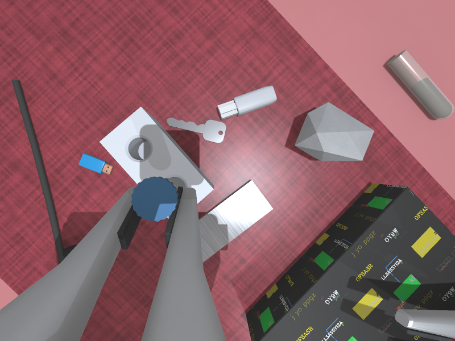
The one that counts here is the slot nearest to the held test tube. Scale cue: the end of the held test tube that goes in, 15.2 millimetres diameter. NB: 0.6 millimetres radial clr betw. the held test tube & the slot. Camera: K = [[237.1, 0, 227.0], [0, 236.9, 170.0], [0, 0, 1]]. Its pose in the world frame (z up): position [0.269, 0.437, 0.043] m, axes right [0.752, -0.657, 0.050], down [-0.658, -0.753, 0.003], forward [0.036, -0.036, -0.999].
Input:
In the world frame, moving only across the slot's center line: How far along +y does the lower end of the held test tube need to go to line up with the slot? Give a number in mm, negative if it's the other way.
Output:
-1

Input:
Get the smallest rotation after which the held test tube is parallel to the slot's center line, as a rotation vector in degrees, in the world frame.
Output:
[-3, -4, 0]

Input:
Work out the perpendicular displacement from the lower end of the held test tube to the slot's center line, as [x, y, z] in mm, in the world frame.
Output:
[0.2, -1.0, 0.0]

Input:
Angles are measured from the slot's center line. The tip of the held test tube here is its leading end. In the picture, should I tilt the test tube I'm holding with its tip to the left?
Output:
No

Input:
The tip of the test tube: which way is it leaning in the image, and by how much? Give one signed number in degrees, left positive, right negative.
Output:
5°
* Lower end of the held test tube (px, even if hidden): (168, 189)
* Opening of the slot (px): (174, 188)
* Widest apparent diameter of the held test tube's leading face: 22 px
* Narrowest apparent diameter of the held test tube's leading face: 21 px
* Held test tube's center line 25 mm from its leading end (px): (163, 192)
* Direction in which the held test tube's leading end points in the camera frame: [-0.15, 0.00, 0.99]
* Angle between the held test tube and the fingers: 32°
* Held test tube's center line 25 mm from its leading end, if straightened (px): (158, 193)
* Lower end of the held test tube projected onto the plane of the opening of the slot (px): (172, 187)
